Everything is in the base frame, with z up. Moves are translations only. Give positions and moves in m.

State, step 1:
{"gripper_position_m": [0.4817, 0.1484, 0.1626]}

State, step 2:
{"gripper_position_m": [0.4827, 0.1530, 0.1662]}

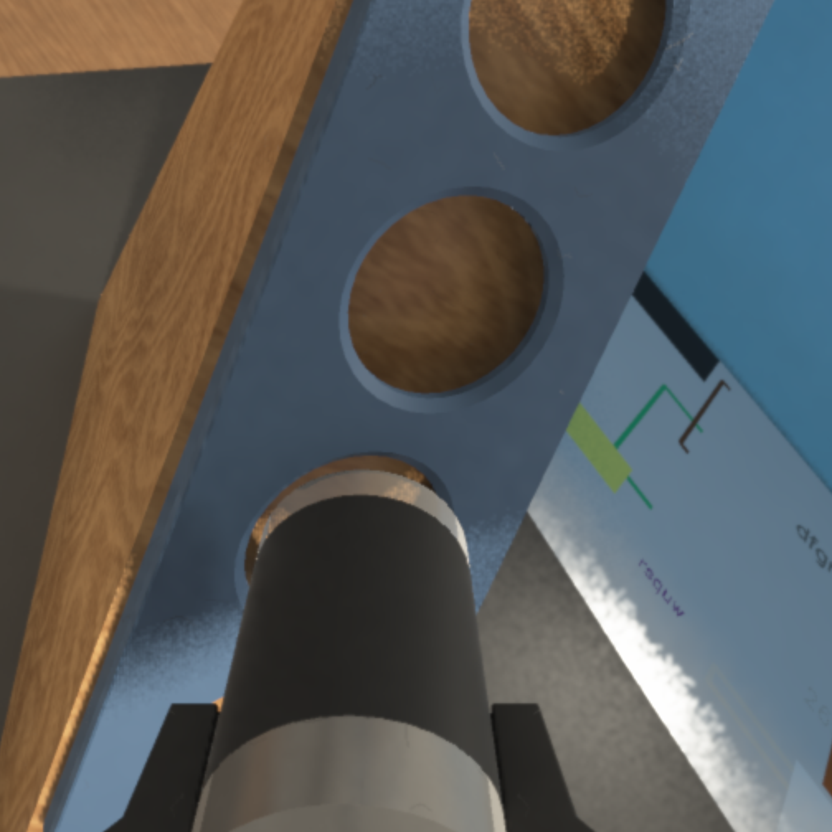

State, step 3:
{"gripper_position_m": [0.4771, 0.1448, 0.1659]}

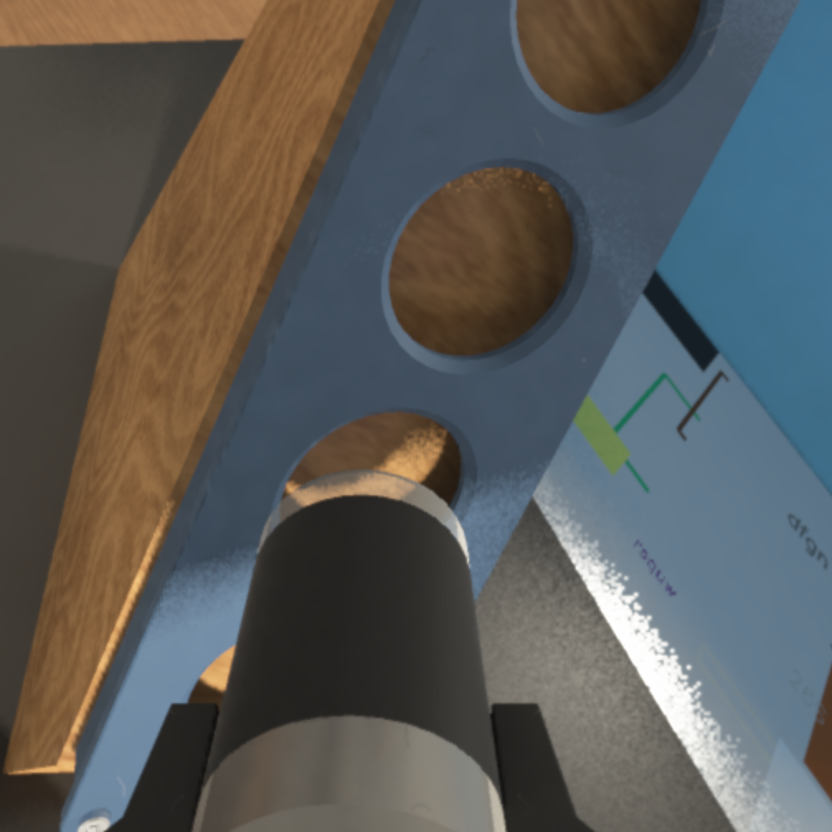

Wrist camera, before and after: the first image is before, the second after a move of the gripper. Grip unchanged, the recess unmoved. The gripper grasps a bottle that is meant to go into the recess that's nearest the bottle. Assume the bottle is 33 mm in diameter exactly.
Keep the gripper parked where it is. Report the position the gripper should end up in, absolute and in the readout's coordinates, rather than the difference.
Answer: [0.4771, 0.1448, 0.1659]
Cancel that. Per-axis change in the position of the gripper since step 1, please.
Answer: [-0.0046, -0.0036, 0.0033]
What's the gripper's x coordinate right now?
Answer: 0.4771
